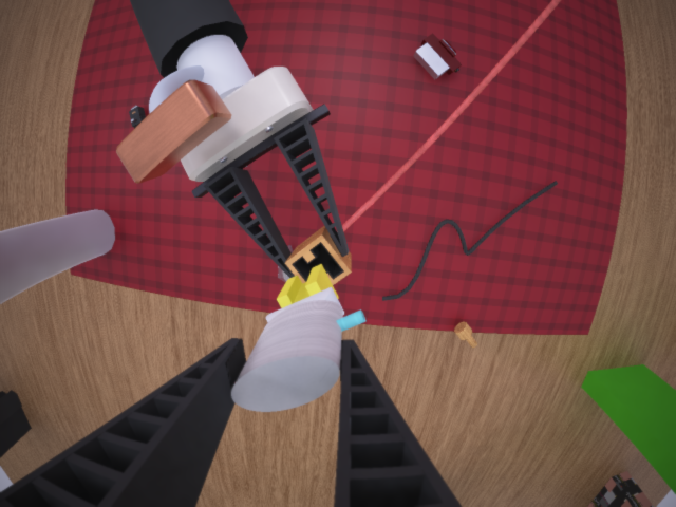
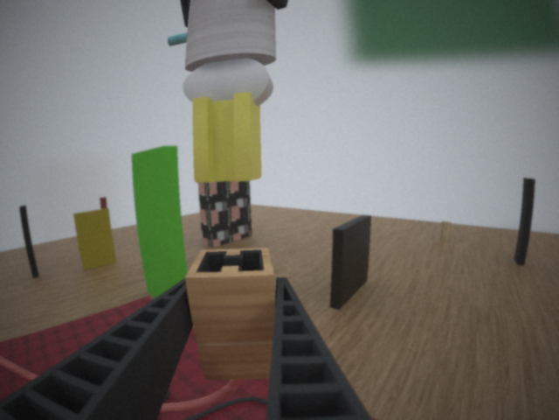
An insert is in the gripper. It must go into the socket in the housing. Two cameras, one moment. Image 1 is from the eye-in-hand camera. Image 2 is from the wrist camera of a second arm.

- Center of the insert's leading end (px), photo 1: [313, 287]
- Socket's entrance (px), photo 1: [317, 267]
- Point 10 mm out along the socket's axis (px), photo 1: [316, 272]
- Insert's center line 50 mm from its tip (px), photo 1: [299, 332]
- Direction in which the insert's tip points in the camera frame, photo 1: [0.04, -0.23, 0.97]
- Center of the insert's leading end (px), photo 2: [230, 180]
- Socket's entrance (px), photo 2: [231, 260]
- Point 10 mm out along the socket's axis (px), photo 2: [229, 233]
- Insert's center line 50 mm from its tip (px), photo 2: [229, 48]
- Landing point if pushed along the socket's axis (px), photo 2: [234, 258]
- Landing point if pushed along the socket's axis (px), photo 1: [318, 271]
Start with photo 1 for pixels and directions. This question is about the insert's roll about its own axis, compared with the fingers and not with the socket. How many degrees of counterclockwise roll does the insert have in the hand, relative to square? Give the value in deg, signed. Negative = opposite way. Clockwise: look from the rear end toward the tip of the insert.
24
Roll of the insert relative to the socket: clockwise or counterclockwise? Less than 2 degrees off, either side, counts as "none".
Clockwise
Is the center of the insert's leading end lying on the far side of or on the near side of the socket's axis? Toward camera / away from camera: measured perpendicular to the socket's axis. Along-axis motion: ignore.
Far side
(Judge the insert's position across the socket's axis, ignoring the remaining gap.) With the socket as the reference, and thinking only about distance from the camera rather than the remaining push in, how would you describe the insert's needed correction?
Closer to the camera
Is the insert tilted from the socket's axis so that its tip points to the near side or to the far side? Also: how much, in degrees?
0 degrees
